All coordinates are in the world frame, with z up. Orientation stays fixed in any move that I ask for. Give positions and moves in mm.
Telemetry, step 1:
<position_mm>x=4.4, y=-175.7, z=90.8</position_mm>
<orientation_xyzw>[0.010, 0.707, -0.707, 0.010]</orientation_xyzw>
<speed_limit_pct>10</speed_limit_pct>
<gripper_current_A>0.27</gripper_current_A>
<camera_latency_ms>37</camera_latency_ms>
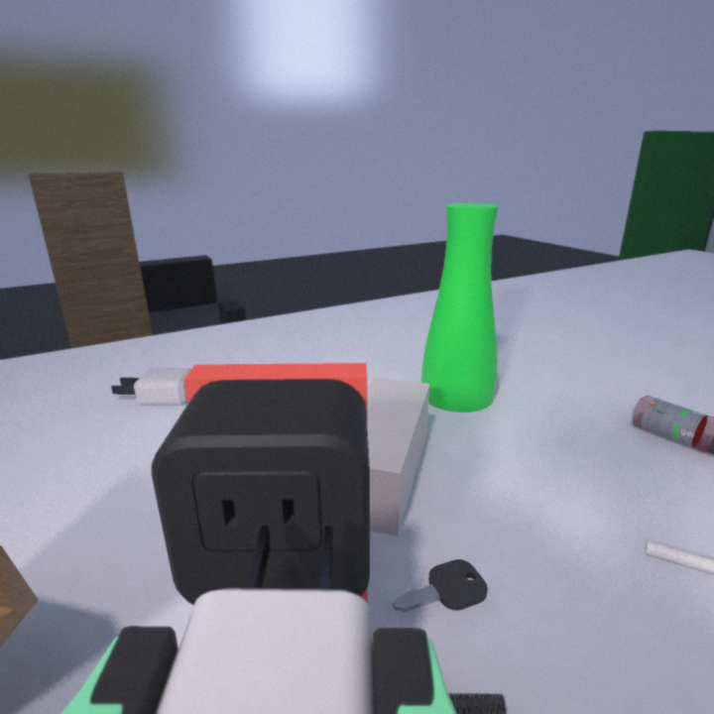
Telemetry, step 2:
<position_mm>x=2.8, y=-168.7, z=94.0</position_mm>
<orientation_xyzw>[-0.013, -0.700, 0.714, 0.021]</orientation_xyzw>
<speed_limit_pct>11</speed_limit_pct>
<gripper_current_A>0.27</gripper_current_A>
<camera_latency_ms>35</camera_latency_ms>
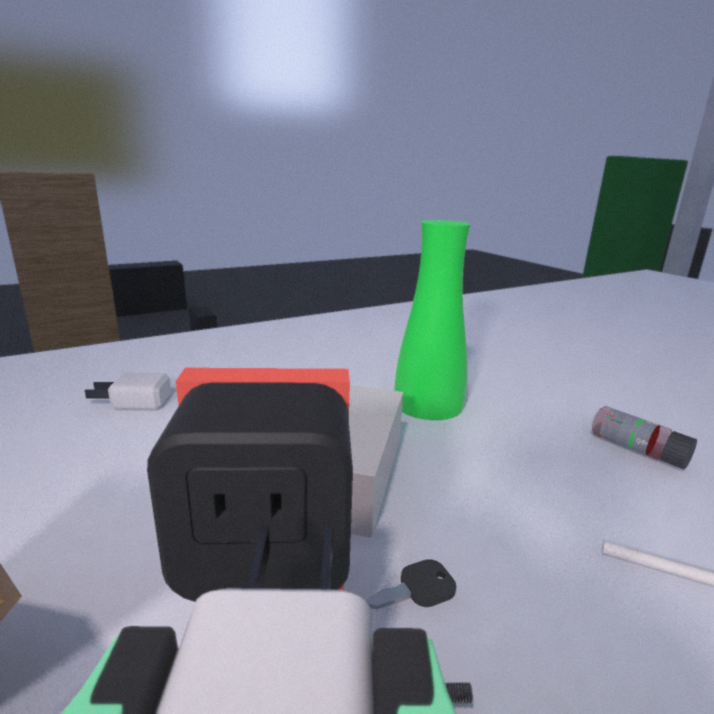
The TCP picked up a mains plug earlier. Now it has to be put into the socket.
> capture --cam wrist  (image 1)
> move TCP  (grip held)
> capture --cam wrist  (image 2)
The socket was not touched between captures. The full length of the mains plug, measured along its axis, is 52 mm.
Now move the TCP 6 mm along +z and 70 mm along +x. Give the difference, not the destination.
x=70.0, y=0.0, z=6.0

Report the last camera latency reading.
35 ms

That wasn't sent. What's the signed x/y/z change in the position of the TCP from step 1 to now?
x=-1.6, y=7.0, z=3.2
